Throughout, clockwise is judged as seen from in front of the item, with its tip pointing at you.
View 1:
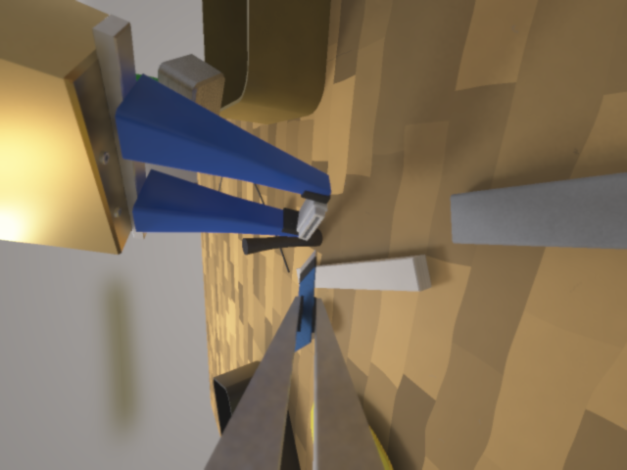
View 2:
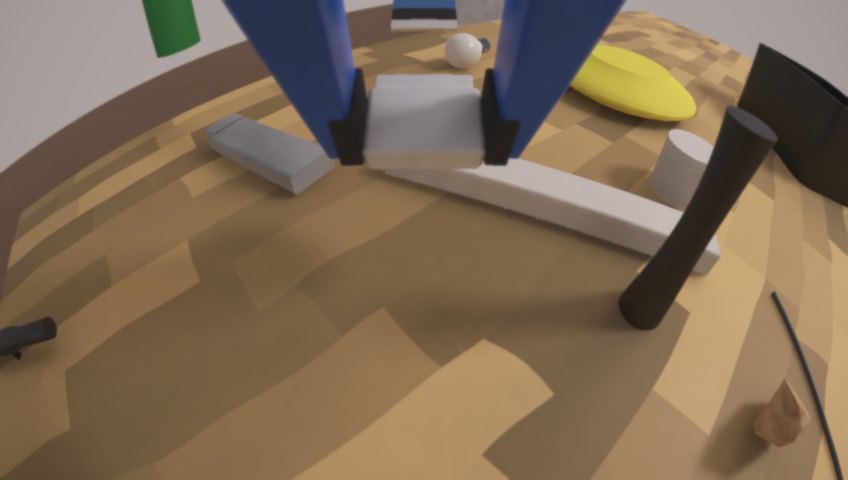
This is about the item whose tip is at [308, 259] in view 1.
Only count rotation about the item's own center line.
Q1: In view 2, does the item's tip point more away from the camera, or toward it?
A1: toward
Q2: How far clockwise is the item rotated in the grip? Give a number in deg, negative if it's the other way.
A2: -20.9
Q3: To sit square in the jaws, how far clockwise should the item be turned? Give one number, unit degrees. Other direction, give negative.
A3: 20.9
